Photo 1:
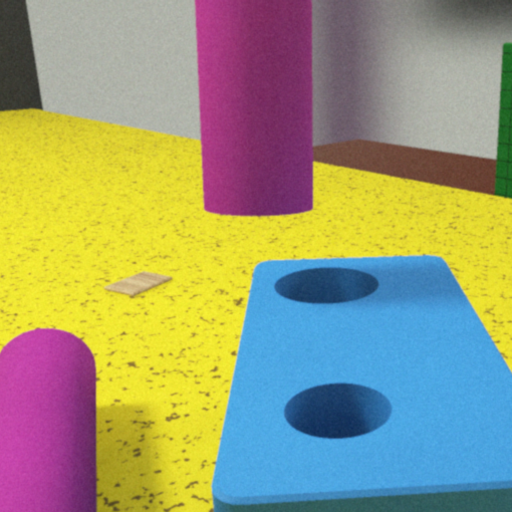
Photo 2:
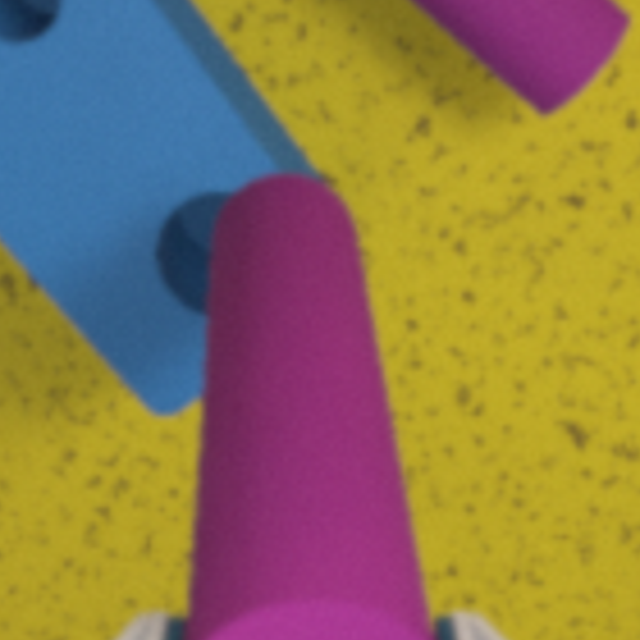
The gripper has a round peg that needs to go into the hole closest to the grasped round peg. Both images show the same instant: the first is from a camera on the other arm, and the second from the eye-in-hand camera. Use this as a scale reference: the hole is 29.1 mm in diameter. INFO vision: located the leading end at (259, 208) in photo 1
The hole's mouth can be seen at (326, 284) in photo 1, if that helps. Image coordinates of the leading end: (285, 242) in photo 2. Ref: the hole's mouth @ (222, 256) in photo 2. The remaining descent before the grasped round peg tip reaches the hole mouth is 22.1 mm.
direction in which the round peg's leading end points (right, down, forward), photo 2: [-0.04, -0.55, 0.84]
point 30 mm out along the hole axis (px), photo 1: (323, 177)
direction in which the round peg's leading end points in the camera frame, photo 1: [-0.01, 0.97, 0.23]

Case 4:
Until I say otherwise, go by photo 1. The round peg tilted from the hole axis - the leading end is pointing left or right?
left
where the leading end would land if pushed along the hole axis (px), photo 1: (263, 285)
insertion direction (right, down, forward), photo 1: [0.00, 0.94, 0.34]
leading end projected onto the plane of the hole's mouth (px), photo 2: (287, 212)
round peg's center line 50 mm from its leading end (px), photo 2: (292, 362)

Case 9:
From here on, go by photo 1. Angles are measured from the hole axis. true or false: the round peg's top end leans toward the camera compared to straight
false

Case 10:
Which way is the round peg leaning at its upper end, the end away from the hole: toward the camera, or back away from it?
Back away from it
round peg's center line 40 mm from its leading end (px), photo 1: (255, 50)

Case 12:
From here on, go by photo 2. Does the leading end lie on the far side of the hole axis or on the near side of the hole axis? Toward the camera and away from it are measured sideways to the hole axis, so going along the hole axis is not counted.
near side

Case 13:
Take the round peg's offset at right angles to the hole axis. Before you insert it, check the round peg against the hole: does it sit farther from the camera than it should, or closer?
Closer
